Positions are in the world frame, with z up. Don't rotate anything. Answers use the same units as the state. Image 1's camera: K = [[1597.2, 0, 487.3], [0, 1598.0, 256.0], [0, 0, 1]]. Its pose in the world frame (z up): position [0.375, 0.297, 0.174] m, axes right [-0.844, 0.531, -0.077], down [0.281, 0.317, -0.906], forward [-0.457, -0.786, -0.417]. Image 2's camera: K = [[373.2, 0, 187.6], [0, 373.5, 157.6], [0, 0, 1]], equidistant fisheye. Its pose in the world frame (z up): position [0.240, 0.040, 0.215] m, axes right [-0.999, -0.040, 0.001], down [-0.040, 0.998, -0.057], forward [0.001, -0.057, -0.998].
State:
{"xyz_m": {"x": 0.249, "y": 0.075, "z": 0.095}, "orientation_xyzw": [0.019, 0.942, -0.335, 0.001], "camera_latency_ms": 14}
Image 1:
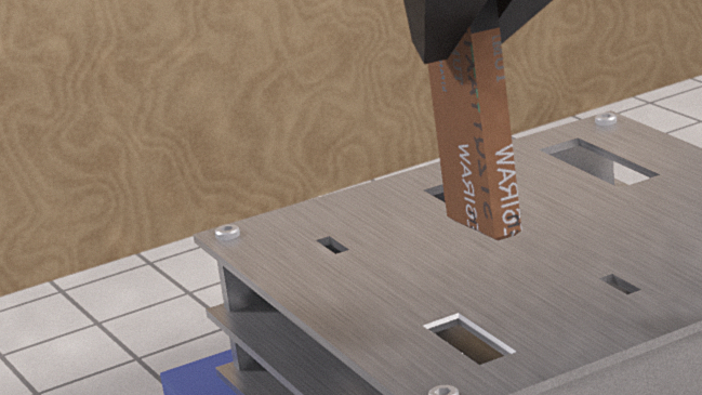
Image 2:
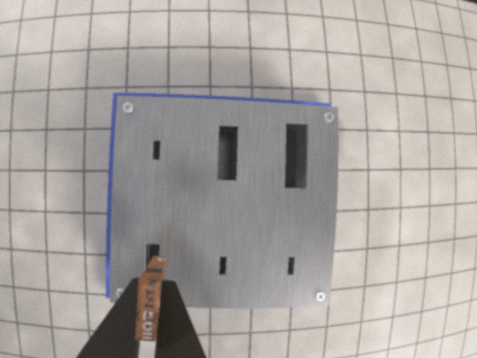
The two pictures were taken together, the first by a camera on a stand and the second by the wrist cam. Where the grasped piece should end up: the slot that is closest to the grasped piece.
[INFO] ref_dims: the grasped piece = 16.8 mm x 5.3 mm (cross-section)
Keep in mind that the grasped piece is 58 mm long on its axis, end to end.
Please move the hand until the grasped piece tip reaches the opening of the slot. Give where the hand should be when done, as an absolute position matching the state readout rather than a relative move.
{"x": 0.254, "y": 0.074, "z": 0.075}

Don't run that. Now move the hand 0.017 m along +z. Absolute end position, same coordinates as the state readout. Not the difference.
{"x": 0.249, "y": 0.075, "z": 0.112}
